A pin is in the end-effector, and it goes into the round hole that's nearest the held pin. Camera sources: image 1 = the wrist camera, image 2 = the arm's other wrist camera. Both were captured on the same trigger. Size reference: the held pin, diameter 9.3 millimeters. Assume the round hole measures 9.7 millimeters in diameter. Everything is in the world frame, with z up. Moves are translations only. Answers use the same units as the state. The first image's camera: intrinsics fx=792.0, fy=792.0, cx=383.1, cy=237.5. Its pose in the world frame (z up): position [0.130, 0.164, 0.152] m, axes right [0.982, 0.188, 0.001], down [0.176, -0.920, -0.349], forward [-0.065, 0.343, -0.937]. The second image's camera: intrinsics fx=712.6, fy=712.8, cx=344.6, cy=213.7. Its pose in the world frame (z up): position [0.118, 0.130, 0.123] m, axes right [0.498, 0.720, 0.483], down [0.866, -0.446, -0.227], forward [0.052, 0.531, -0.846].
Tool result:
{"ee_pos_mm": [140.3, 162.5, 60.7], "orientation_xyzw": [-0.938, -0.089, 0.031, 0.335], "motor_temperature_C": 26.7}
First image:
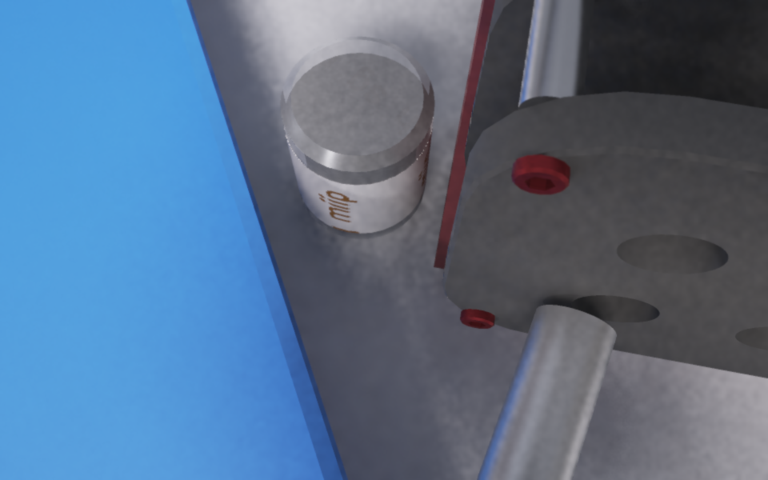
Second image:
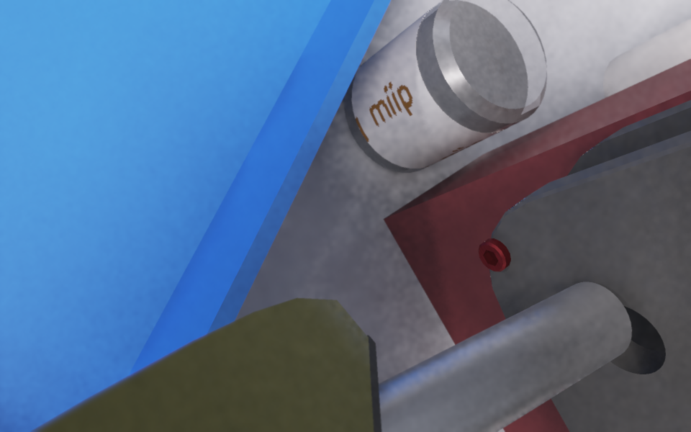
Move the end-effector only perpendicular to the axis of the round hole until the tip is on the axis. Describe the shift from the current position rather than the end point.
[4.2, 0.0, 0.3]
